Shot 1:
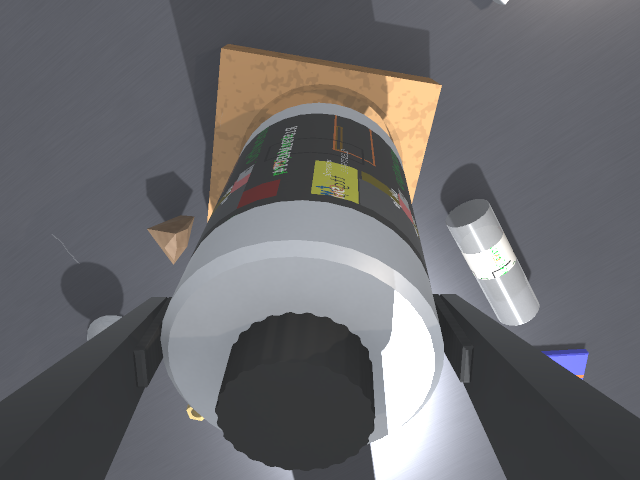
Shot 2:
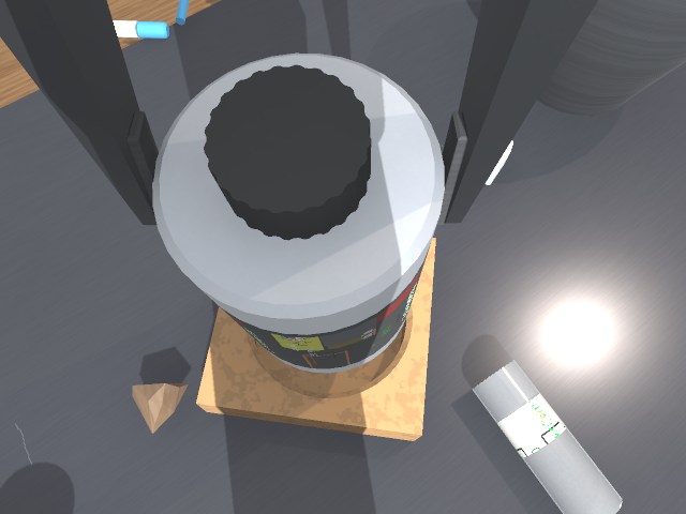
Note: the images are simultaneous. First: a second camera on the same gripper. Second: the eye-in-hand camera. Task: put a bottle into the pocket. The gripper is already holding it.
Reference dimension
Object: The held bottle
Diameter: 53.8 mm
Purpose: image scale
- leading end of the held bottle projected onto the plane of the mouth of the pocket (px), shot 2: (326, 309)
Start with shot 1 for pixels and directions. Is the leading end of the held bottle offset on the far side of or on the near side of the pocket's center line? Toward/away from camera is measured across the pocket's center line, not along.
near side
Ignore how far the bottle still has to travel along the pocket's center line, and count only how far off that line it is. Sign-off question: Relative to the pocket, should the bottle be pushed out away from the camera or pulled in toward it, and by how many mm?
Out away from the camera, 1.6 mm
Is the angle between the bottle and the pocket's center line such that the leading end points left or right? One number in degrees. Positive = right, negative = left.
5
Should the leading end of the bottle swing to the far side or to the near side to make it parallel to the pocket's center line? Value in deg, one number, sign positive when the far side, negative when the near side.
5
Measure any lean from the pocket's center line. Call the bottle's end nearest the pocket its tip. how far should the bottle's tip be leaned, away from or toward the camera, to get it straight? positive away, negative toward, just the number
+5°
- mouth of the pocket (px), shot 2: (329, 313)
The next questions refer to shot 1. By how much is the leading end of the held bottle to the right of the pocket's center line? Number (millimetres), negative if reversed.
-0.7
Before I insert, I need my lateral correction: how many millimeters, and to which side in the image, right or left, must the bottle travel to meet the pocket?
0.7 mm, right
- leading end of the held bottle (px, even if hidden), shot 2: (326, 289)
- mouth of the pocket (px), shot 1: (321, 169)
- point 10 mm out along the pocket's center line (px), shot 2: (329, 304)
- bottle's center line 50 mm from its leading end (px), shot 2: (312, 234)
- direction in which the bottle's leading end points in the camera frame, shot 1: [0.05, -0.51, 0.86]
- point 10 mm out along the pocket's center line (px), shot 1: (322, 177)
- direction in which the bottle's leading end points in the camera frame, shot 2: [0.04, 0.31, 0.95]
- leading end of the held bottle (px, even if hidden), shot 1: (320, 183)
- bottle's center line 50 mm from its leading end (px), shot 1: (311, 269)
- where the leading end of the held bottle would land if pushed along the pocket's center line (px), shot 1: (318, 165)
